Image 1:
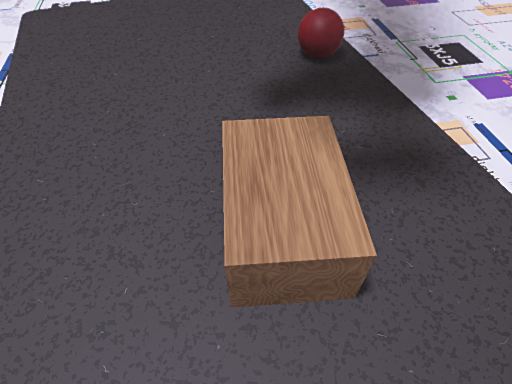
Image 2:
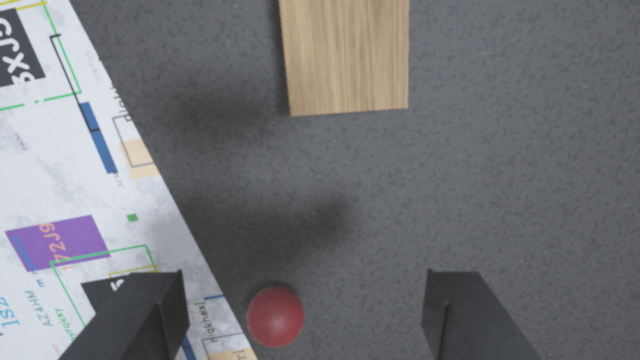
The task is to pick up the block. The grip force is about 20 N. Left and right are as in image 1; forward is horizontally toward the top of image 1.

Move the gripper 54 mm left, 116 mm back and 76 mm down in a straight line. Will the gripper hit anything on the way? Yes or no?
No
